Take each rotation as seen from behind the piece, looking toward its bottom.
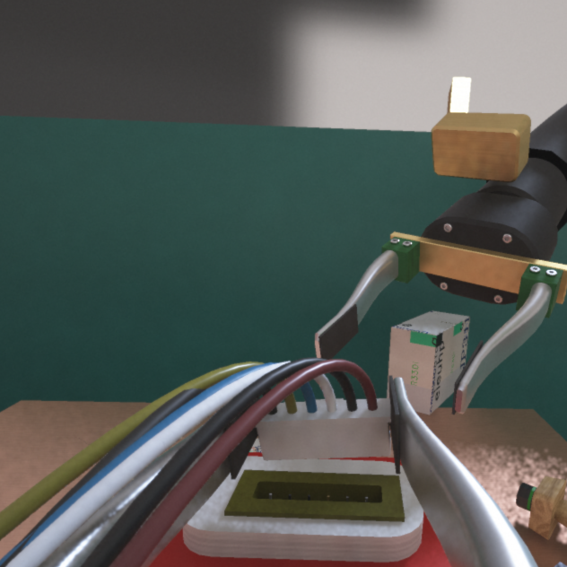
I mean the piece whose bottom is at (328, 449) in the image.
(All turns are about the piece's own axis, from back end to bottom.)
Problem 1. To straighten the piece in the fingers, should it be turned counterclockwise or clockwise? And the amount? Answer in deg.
3° counterclockwise
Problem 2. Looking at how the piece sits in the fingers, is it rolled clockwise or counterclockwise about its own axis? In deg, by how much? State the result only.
3° clockwise
